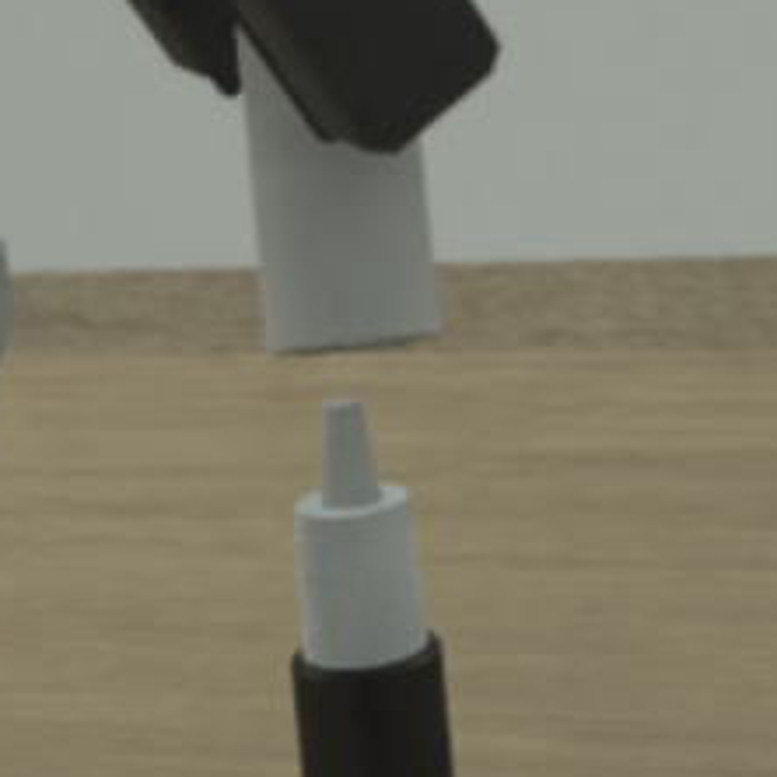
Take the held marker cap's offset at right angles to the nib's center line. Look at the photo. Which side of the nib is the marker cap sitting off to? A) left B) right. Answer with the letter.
B
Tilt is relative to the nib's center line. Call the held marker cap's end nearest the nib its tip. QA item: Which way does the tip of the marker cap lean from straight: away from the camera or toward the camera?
The tip leans 15° toward the camera.
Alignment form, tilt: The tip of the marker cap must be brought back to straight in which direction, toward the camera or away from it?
The tip must be brought back 15° away from the camera.
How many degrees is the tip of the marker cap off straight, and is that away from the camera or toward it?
15°, toward the camera
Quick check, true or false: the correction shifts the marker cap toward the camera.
False
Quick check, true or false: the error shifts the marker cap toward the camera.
True
